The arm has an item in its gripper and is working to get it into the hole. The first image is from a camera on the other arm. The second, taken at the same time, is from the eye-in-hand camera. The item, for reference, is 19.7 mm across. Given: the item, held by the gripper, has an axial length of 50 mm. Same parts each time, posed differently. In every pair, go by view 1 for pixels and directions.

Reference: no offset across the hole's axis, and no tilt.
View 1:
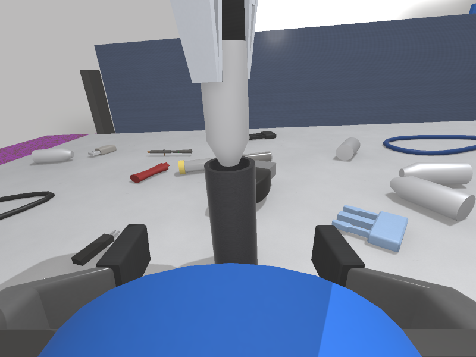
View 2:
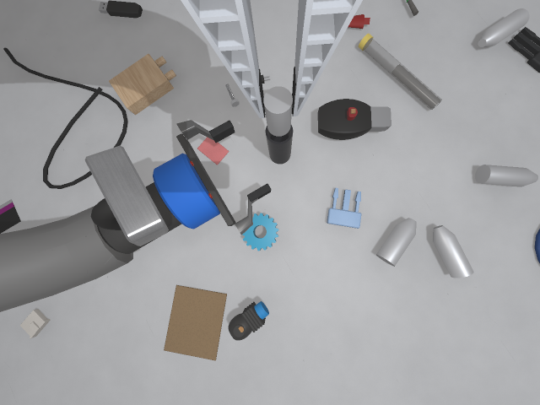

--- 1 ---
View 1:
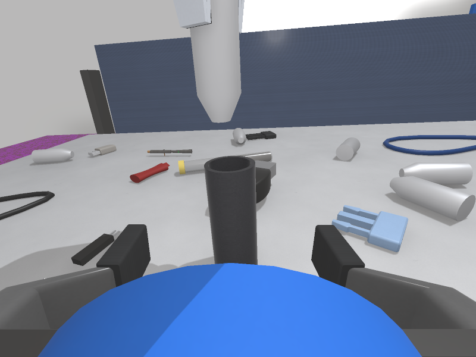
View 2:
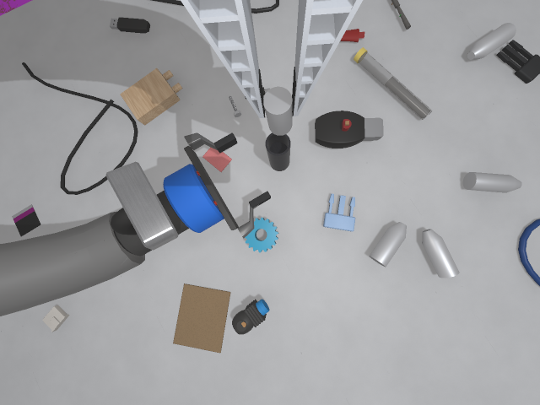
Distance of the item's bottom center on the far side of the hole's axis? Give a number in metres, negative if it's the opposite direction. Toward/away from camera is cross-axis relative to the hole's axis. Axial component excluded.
+0.006

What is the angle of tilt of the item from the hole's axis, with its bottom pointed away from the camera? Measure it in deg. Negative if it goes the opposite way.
+2

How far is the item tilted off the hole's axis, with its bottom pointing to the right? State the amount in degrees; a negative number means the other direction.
0

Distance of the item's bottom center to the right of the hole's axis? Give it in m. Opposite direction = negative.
-0.003

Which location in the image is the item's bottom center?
(221, 120)
